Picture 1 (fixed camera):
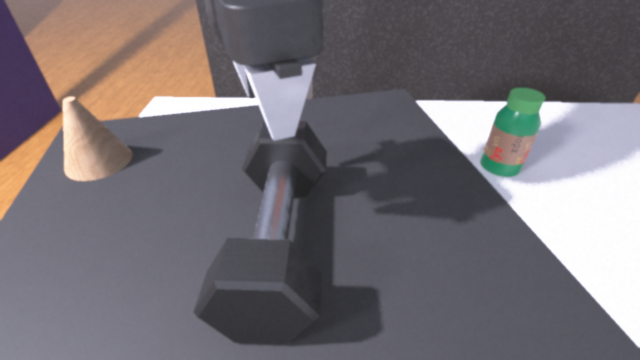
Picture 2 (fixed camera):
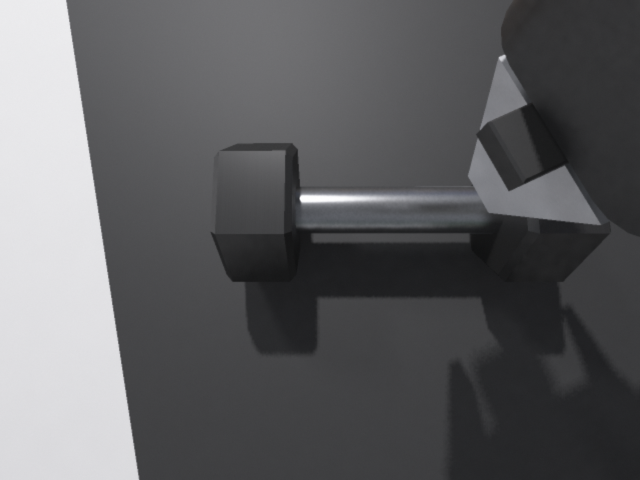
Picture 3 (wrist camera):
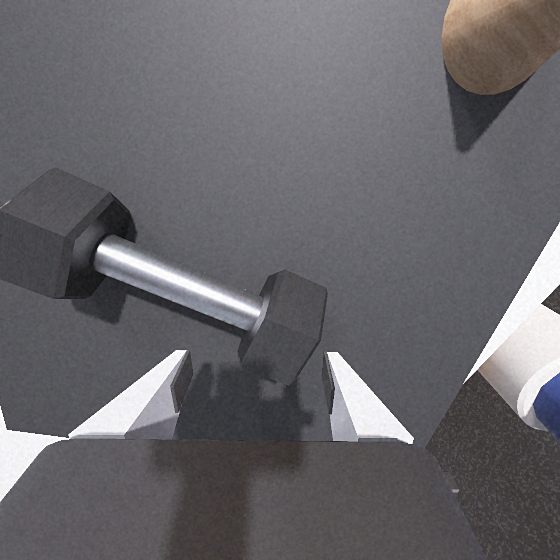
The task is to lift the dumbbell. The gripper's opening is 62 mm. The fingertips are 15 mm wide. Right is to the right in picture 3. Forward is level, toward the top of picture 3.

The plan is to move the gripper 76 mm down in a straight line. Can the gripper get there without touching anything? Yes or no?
No
